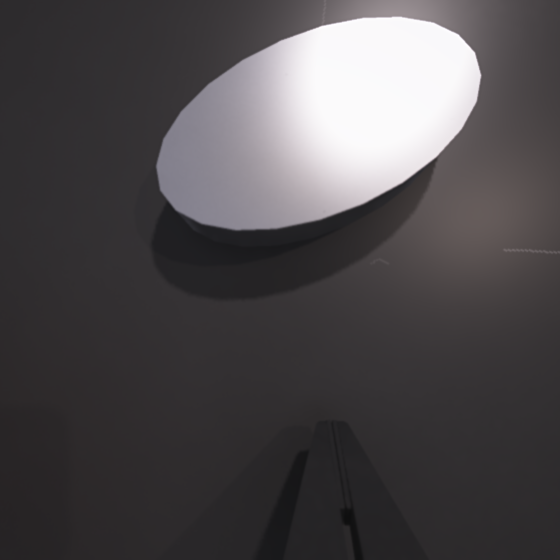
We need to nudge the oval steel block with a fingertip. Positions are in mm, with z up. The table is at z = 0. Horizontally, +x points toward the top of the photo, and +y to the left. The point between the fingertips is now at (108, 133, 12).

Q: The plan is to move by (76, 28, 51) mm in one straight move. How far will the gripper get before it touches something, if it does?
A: All the way
